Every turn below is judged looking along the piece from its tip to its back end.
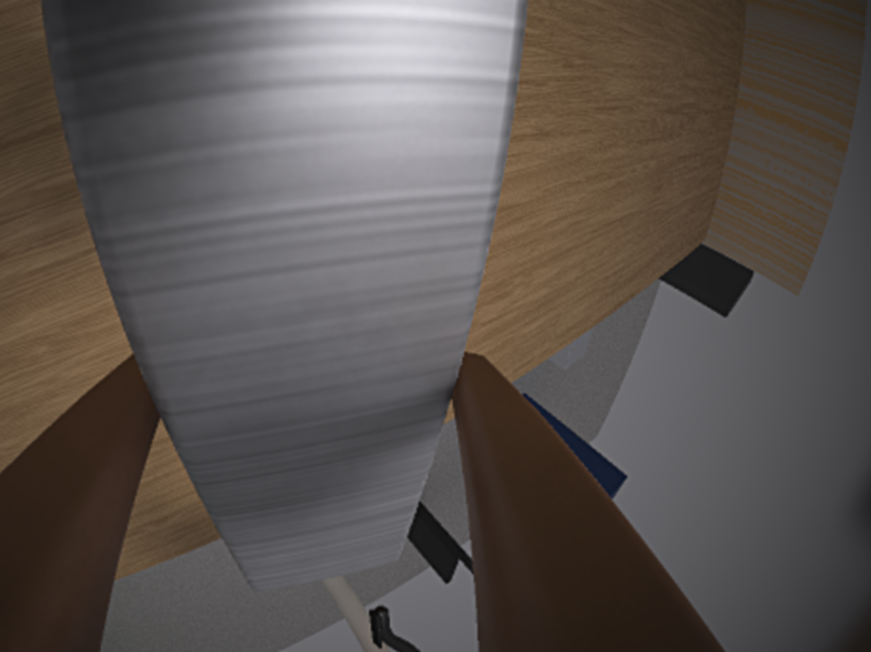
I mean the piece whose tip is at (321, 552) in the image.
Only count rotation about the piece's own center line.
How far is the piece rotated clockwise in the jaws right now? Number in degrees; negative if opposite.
+16.6
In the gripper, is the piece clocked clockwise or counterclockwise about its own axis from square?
clockwise
